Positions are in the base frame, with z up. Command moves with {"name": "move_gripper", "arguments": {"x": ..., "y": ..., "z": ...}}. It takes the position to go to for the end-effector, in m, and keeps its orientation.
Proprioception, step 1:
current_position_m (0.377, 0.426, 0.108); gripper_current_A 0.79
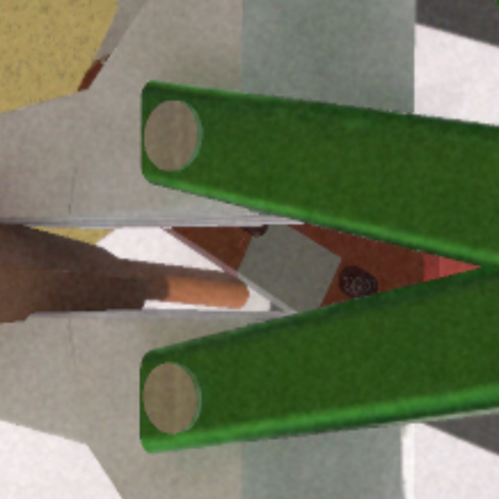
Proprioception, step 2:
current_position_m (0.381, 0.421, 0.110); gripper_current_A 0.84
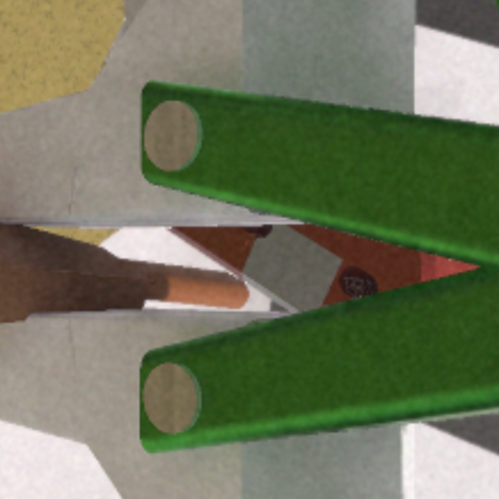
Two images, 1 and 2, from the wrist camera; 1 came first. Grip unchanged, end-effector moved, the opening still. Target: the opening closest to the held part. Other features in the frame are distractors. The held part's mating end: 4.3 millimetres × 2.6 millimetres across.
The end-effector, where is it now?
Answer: (0.381, 0.421, 0.110)

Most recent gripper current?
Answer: 0.84 A

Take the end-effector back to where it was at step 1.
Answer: {"name": "move_gripper", "arguments": {"x": 0.377, "y": 0.426, "z": 0.108}}
